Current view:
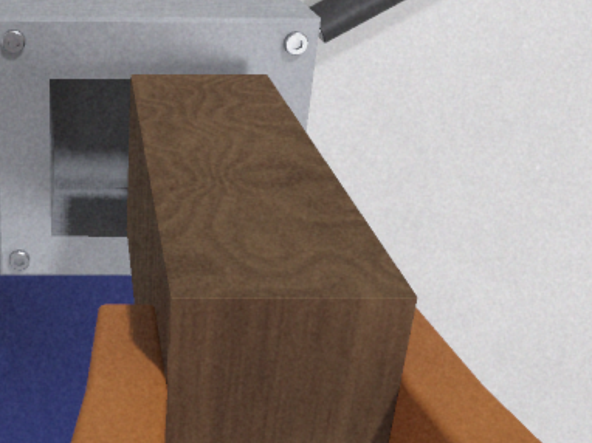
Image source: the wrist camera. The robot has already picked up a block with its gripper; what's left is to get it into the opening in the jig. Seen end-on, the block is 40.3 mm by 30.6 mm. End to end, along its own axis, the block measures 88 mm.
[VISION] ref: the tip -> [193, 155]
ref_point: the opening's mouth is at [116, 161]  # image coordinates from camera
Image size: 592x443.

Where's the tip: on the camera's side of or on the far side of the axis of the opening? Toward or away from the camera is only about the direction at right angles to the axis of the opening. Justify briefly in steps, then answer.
Tip at [193, 155], opening at [116, 161]
Gap along the axis ≈ 7.6 mm
Pushed straight in, it lands at [189, 142]
Its miss has a component of 3.5 px towards the camera
Scale that way ≈ 3.73 px/mm
Offset = 3.5 / 3.73 = 0.9 mm
So: Camera's side
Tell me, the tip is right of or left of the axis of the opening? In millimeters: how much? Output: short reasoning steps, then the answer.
Tip at [193, 155], opening at [116, 161]
Gap along the axis ≈ 7.6 mm
Pushed straight in, it lands at [189, 142]
Its miss has a component of 75.0 px right
Scale that way ≈ 4.1 px/mm
Offset = 75.0 / 4.1 = 18.3 mm
So: 18.3 mm right
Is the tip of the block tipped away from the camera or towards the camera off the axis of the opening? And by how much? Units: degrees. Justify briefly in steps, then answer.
If it were straight, the block would be seen about 25° from end-on
It's seen about 25° from end-on
Its rear end leans 25 - 25 = 0°
So: 0 degrees
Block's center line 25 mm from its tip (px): [209, 205]
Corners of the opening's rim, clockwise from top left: [49, 78], [188, 79], [178, 237], [50, 236]
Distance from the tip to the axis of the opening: 18.3 mm
